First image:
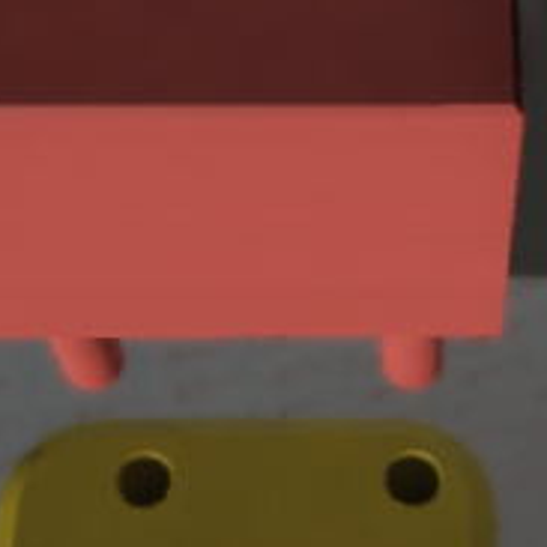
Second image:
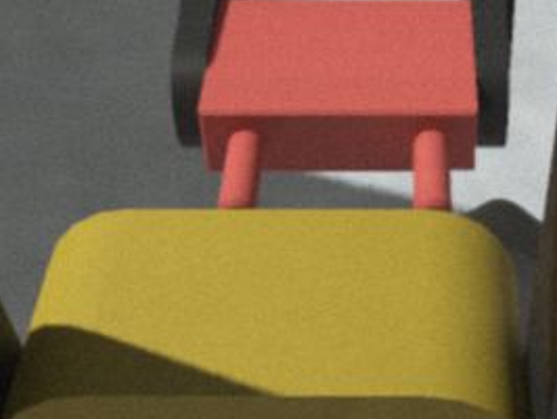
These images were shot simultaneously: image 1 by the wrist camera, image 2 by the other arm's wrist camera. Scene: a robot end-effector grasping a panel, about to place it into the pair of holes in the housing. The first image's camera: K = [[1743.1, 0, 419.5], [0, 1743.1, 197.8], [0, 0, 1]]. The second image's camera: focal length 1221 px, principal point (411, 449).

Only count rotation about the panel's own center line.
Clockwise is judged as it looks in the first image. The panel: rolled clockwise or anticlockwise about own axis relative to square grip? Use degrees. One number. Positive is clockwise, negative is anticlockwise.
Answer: 0
